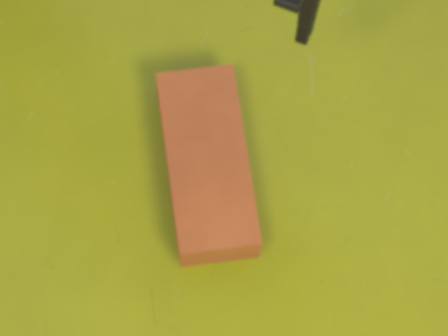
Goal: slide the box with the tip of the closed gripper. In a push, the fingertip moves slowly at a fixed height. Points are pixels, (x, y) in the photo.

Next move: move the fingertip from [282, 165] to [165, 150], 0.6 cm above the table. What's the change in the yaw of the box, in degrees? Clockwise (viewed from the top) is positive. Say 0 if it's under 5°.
-31
